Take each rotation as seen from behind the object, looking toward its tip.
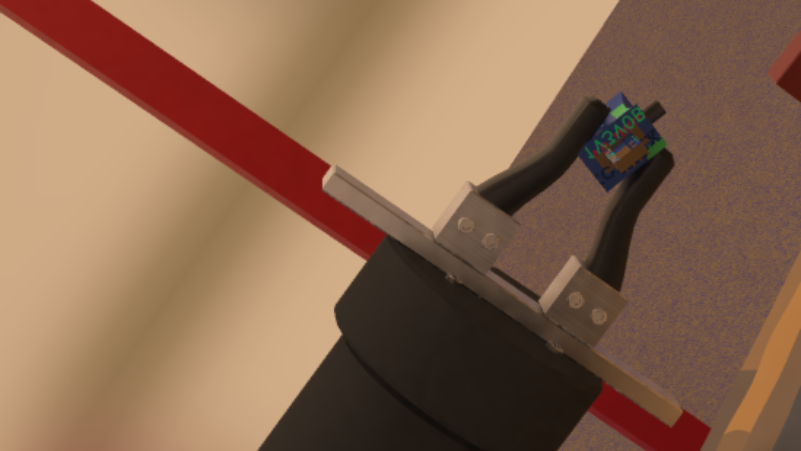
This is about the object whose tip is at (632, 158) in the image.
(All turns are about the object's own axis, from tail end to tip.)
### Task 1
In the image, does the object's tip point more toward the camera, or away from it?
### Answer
Toward

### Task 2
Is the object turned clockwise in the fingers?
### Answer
No

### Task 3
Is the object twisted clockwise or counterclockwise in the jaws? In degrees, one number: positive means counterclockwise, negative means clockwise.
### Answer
15.9
